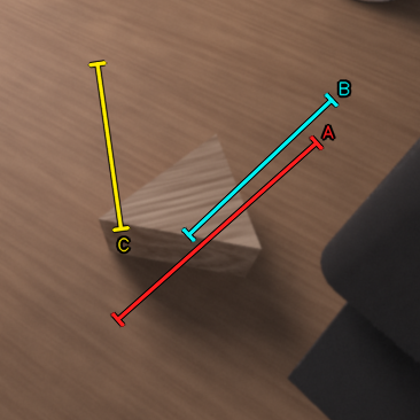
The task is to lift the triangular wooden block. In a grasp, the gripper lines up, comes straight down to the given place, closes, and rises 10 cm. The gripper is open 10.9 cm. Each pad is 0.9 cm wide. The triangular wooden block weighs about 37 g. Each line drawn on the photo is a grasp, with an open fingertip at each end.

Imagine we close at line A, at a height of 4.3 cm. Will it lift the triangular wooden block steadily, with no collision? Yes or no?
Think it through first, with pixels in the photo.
Open fingertips: (117, 319) and (316, 142)
Way in: clear.
Between the pads: nothing. They close 0.6 cm short of it.
Answer: No
